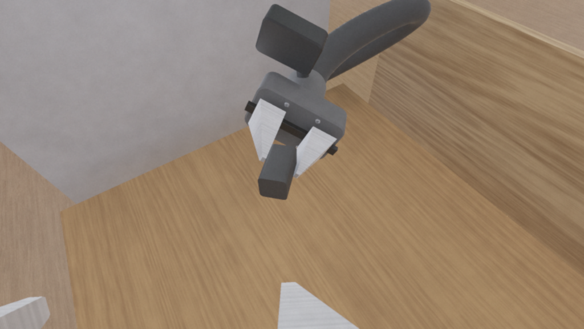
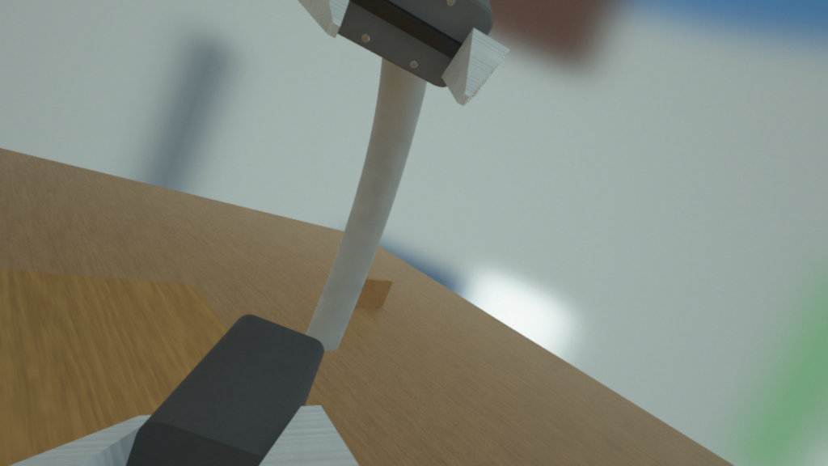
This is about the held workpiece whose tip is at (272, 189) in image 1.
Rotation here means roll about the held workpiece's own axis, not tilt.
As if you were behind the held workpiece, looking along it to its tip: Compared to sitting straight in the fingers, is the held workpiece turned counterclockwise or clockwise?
clockwise
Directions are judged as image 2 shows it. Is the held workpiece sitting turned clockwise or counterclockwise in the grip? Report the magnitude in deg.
27 degrees clockwise
